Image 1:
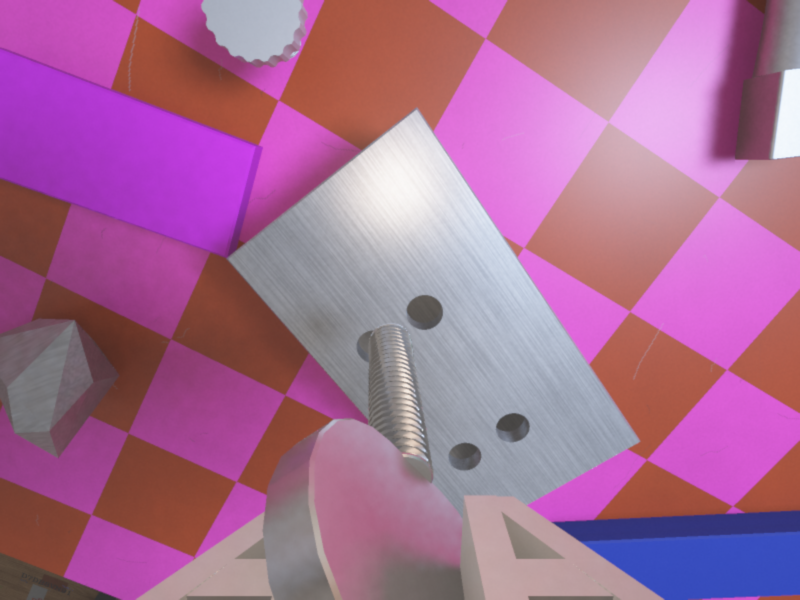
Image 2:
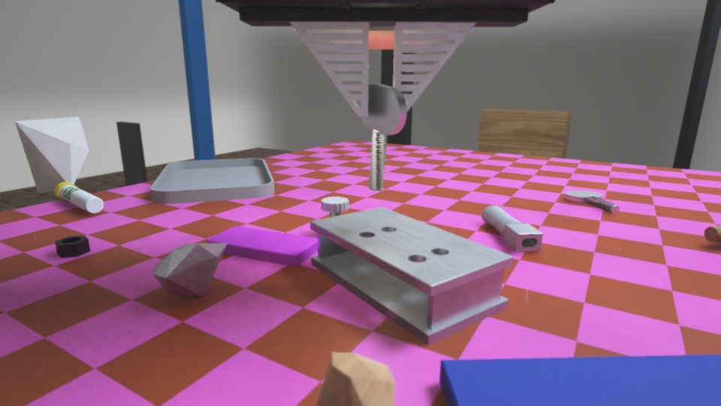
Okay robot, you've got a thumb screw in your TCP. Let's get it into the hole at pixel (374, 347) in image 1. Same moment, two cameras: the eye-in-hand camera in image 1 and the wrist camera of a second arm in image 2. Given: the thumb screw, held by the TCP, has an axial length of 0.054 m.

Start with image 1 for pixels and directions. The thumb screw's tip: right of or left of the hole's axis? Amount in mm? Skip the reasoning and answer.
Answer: 3.1 mm right
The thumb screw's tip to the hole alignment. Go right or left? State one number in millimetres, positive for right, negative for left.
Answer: -3.1
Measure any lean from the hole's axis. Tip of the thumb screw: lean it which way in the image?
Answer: Right
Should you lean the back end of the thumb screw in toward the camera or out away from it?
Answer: toward
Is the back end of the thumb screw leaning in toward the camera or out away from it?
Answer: away
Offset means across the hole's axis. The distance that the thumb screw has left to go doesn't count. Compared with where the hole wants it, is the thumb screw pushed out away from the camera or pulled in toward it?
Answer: Pulled in
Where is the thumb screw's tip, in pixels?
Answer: [390, 341]
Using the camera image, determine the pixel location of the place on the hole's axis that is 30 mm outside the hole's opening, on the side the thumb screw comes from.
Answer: [365, 417]
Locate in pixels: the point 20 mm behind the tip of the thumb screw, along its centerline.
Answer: [395, 412]
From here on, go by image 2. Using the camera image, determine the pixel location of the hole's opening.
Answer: [367, 234]
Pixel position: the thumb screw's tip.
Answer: [375, 189]
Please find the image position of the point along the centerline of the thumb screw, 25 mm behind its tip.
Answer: [379, 143]
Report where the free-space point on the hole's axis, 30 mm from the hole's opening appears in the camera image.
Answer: [367, 179]
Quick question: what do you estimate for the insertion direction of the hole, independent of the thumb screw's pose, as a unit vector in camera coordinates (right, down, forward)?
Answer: [-0.01, 0.96, 0.27]
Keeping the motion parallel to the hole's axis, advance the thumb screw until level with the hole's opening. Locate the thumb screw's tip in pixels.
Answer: [374, 227]
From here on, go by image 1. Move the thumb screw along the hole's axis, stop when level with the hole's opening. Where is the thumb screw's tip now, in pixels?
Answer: [392, 303]
